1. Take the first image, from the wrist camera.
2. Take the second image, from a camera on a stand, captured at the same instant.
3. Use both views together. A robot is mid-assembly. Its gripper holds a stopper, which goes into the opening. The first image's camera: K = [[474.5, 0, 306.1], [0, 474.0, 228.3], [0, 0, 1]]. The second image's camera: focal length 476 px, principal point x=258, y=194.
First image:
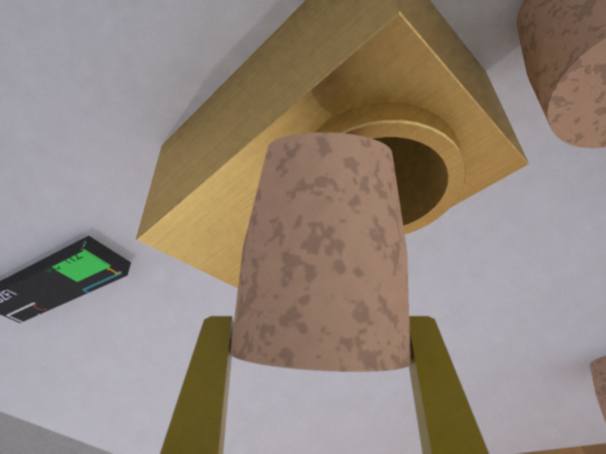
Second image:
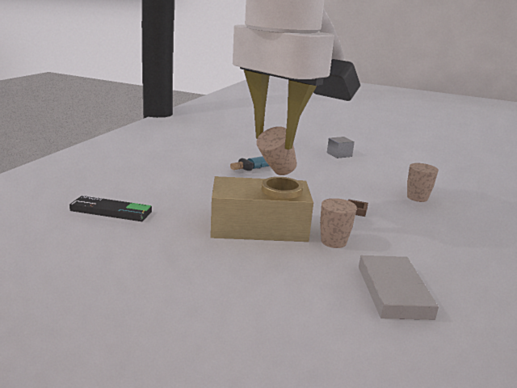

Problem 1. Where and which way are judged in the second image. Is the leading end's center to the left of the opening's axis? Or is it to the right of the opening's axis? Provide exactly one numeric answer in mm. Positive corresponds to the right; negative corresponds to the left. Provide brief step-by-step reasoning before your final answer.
Leading end at x=285, y=166, opening at x=282, y=184
Gap along the axis ≈ 9.5 mm
Pushed straight in, it lands at x=284, y=175
Its miss has a component of 1.3 px to the right
Scale that way ≈ 1.0 px/mm
Offset = 1.3 / 1.0 = 1.3 mm
Answer: 1.3
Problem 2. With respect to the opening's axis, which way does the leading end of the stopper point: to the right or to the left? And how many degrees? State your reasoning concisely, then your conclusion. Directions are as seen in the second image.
Leading end at x=285, y=166
30 mm back along its center line: x=275, y=145
If it were straight, that would be at x=288, y=138
The difference has a component of 11.6 px to the left
At about 1.02 px/mm, that's 11.6 / 1.02 = 11.4 mm
Its back end leans asin(11.4 / 30) = 22° that way, so its leading end points to the right
Answer: Right, 22°
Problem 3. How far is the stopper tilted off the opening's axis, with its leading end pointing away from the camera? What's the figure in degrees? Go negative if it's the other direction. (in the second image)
24
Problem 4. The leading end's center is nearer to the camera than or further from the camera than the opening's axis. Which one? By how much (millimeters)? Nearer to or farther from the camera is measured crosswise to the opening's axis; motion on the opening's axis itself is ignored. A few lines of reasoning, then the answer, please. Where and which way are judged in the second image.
The second image: leading end at x=285, y=166, opening at x=282, y=184
The first image: leading end at x=329, y=153, opening at x=381, y=188
Let g be the gap along the axis, d the offset away from the second image's camera, and s the offset to the right in the second image
s ≈ 1.3 mm
In the second image it looks 17.8 mm out along the axis: 0.93 g + 0.37 d = 17.8
In the first image it looks -8.7 mm out along the axis: 0.72 g - 0.63 d - 0.29 s = -8.7
Solving: g = 9.5 mm, d = 24.1 mm
Answer: Further, 24.1 mm
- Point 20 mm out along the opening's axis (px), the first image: x=391, y=254
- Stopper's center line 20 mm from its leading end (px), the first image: x=324, y=253
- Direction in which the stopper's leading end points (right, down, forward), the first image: [0.05, -0.99, 0.13]
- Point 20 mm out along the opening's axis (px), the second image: x=284, y=164
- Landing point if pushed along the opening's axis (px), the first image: x=327, y=123
